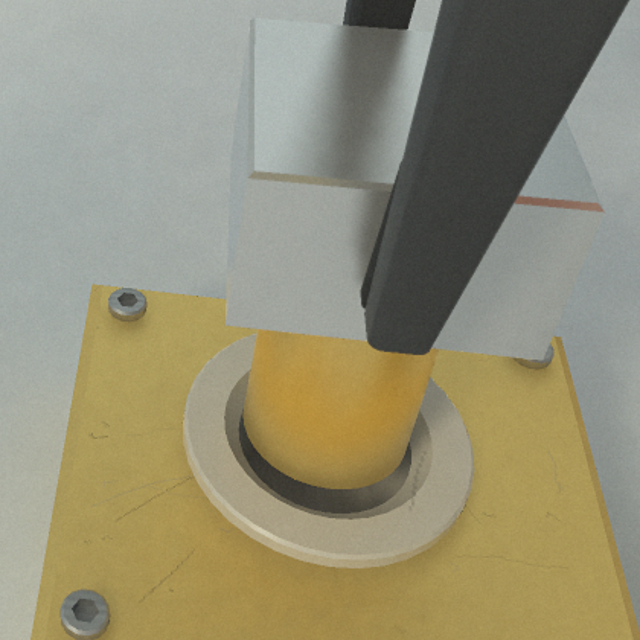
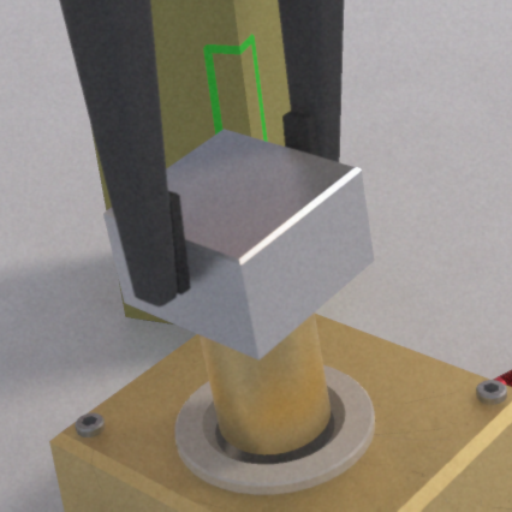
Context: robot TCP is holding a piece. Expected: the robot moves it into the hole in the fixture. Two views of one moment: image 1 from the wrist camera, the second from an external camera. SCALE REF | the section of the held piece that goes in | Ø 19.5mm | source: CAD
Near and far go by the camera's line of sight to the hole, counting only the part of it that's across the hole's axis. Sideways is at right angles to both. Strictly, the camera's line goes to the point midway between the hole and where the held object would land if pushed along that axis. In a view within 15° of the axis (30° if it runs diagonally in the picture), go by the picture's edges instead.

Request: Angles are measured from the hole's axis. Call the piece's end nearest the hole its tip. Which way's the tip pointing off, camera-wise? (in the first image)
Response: Toward the camera.
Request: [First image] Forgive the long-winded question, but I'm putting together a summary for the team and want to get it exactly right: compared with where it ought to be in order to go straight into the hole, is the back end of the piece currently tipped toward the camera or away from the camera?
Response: Away
